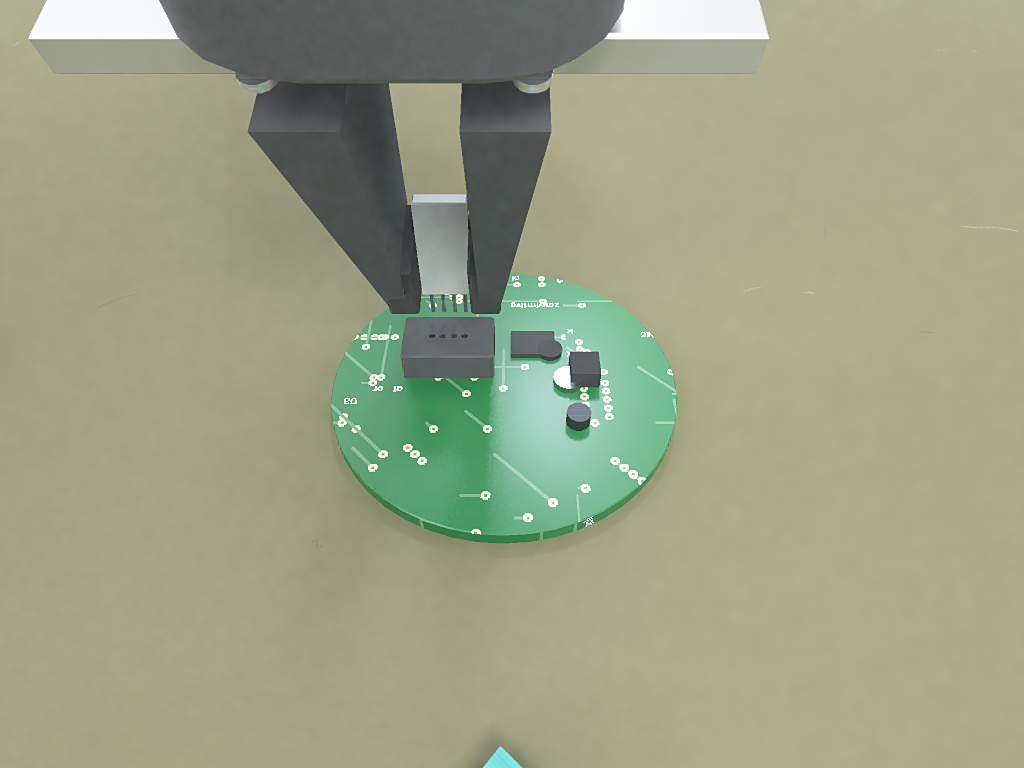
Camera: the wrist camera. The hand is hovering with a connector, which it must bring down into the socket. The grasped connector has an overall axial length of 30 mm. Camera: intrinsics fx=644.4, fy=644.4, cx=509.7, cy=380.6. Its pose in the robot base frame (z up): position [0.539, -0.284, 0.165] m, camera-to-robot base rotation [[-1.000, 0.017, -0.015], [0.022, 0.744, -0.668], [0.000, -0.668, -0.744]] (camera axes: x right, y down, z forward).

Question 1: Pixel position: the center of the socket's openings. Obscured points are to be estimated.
(448, 335)

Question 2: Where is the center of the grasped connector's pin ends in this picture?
(449, 310)

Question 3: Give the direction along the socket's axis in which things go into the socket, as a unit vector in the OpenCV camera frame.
[0.00, 0.67, 0.74]

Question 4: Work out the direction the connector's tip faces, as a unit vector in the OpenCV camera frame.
[0.00, 0.67, 0.74]

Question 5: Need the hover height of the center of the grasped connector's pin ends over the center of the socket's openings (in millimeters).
2.8 mm

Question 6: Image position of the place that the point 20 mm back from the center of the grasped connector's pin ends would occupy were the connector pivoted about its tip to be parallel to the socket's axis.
(443, 240)

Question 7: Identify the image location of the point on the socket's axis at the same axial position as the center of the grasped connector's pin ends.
(447, 326)

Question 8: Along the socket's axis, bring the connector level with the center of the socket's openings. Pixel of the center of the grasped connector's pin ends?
(450, 319)

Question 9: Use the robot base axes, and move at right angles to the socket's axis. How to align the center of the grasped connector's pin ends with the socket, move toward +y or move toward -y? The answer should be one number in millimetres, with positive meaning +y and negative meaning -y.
5.5

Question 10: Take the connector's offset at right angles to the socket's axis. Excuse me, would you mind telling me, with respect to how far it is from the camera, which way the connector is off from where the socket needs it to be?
Too far from the camera

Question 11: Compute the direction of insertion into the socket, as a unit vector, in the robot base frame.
[0.00, 0.00, -1.00]

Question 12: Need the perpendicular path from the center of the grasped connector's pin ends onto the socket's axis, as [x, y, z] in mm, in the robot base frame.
[0.3, 5.5, 0.0]

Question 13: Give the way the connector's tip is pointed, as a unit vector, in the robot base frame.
[0.00, 0.00, -1.00]
